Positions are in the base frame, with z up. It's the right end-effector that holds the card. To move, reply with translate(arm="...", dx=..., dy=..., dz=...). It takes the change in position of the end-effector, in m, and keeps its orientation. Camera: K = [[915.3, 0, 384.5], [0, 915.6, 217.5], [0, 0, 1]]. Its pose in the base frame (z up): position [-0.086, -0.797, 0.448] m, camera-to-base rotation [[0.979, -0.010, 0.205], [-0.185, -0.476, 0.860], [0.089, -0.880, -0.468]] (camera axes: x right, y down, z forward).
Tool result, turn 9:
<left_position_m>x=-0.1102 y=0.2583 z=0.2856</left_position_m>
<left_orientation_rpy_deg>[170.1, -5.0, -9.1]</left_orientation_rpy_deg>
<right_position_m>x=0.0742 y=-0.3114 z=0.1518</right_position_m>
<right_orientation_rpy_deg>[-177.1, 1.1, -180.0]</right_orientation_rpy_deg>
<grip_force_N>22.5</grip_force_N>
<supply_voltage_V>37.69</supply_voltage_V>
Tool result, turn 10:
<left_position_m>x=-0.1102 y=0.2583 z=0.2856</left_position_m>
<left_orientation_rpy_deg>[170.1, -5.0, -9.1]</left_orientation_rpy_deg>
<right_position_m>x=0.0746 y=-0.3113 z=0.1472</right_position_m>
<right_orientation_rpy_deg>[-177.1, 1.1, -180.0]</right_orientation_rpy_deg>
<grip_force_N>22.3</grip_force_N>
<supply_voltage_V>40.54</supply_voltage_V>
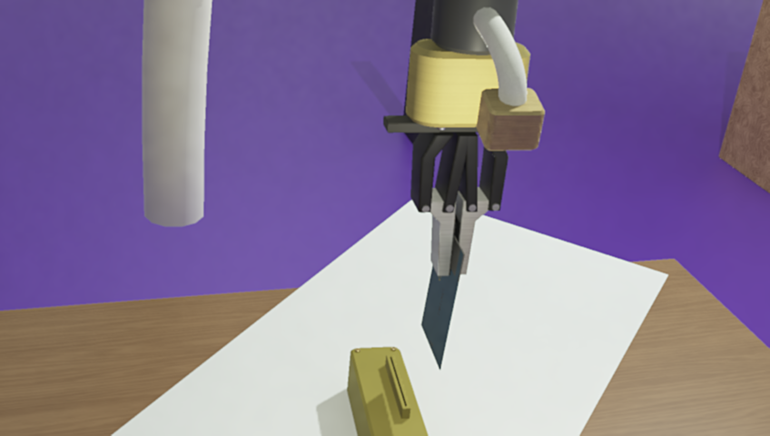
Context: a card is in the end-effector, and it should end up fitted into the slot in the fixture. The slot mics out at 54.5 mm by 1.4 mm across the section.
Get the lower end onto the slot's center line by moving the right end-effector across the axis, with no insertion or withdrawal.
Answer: translate(arm="right", dx=-0.0180, dy=0.0058, dz=0.0000)
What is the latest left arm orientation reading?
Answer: [170.1, -5.0, -9.1]
